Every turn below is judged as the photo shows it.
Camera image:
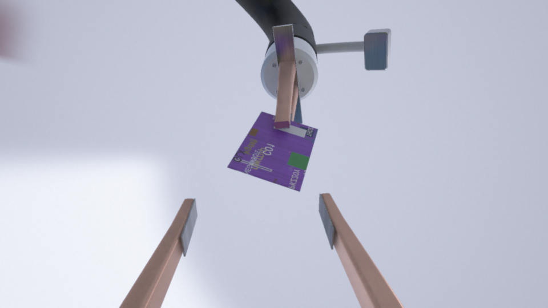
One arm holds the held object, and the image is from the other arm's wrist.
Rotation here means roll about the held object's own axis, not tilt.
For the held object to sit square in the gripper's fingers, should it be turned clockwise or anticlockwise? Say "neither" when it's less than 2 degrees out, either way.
Anticlockwise
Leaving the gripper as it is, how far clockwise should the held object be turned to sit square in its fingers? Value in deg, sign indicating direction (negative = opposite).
-20
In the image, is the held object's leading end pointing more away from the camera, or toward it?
Toward
